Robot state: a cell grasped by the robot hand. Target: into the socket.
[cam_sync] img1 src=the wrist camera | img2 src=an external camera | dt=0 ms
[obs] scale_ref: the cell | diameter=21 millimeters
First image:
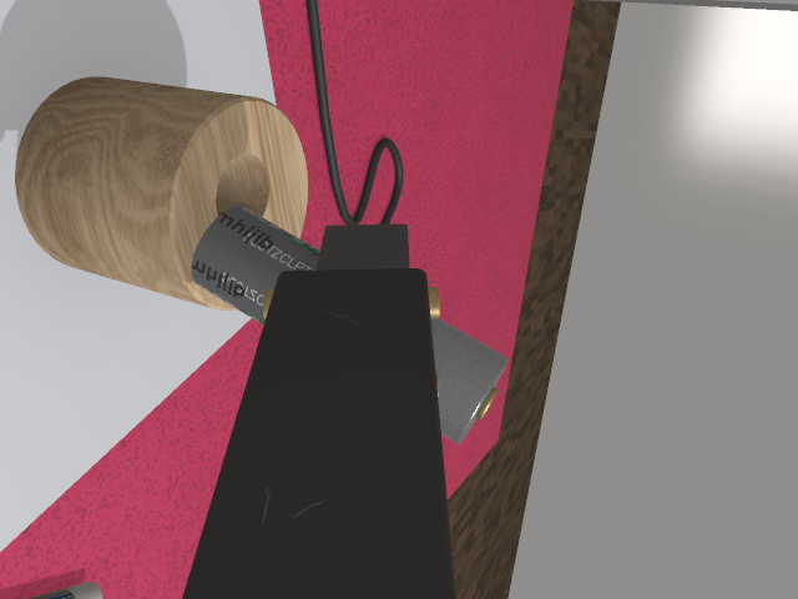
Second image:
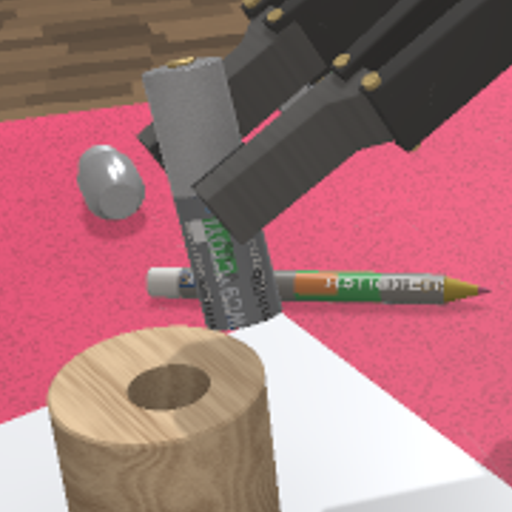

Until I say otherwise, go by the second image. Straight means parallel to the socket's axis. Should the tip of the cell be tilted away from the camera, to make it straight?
Yes

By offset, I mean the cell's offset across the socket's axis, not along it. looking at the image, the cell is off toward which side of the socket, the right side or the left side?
the right side

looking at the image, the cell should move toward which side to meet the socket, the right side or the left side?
the left side

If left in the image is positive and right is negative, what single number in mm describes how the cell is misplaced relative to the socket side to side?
-22 mm

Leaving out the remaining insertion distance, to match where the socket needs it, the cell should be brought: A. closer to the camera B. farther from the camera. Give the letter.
A

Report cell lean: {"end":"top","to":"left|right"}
{"end":"top","to":"left"}

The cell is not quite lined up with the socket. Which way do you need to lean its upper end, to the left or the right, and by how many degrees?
To the right, 6°

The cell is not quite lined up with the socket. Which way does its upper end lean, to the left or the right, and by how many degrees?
To the left, 6°
